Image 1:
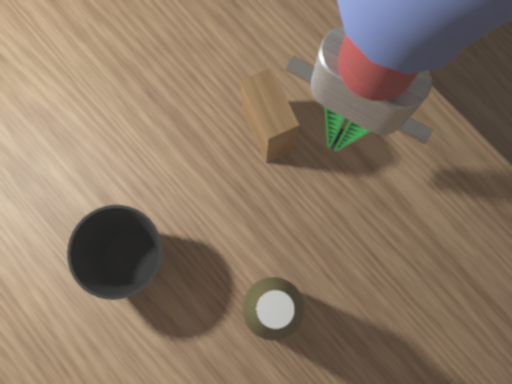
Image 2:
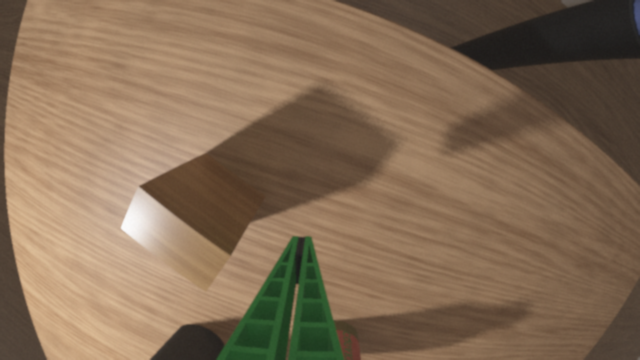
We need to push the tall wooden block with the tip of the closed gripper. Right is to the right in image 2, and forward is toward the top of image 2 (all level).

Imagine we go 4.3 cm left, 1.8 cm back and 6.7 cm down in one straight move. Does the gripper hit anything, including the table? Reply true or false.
true
